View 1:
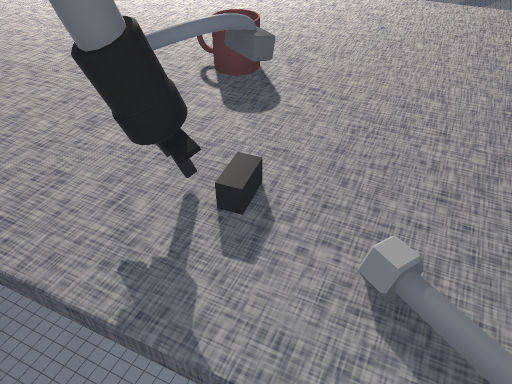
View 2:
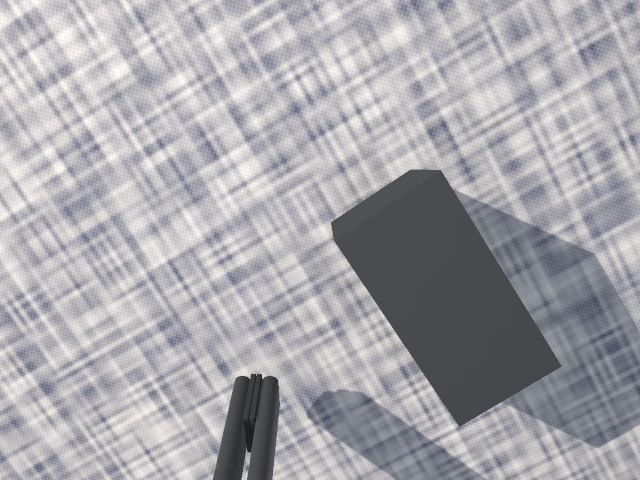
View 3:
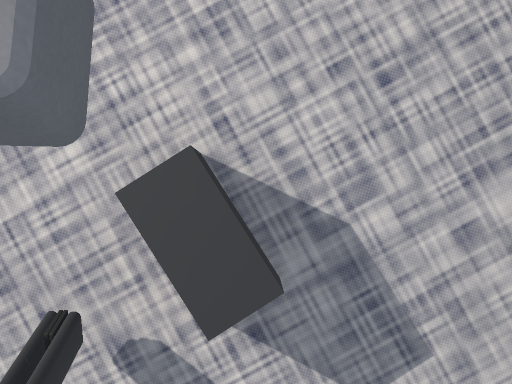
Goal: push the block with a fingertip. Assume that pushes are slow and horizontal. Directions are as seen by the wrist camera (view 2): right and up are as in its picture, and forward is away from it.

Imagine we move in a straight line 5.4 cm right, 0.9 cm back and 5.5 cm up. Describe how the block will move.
It slides, and turns clockwise by about 45° (seen from above).
